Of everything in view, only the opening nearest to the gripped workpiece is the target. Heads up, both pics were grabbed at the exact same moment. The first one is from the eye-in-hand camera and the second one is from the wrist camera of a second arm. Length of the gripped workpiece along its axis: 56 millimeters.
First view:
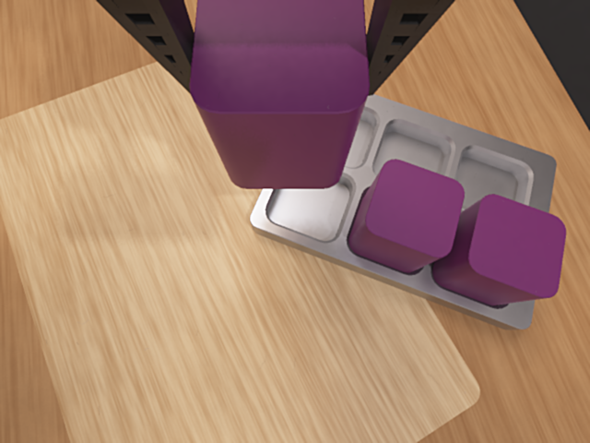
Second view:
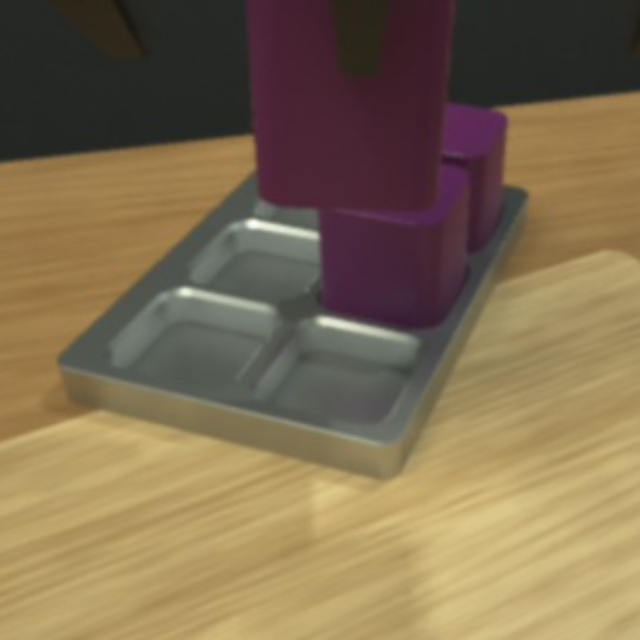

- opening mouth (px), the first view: [311, 198]
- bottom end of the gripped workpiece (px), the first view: [285, 137]
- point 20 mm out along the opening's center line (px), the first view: [314, 186]
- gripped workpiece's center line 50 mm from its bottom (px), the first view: [280, 51]
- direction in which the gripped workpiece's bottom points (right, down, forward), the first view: [0.00, 0.26, 0.96]
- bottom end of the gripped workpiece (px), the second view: [348, 165]
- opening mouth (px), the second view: [340, 367]
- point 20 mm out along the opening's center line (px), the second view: [337, 319]
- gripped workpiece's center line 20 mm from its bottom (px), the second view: [349, 96]
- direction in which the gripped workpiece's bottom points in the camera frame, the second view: [-0.07, 0.74, 0.67]
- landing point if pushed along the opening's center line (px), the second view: [357, 401]
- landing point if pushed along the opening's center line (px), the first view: [283, 206]
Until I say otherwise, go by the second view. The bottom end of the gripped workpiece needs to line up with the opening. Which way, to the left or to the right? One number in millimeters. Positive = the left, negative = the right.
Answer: 5.3
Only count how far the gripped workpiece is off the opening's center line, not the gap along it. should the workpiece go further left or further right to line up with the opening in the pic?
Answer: further left
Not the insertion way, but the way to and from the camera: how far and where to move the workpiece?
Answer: 18.8 mm farther from the camera
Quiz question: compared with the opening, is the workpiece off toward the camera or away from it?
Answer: Toward it
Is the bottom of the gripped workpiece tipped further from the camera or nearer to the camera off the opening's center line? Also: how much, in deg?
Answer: further, 2.6°
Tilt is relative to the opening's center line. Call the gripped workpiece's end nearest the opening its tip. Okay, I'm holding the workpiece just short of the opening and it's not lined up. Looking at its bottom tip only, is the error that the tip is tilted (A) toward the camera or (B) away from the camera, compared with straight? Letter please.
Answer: B
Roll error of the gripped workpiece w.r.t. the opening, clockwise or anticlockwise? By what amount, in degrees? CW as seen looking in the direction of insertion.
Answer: anticlockwise, 21.1°
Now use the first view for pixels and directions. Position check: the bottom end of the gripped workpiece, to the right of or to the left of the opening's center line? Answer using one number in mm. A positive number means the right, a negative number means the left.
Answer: -17.6
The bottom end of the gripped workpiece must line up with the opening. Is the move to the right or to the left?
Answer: right
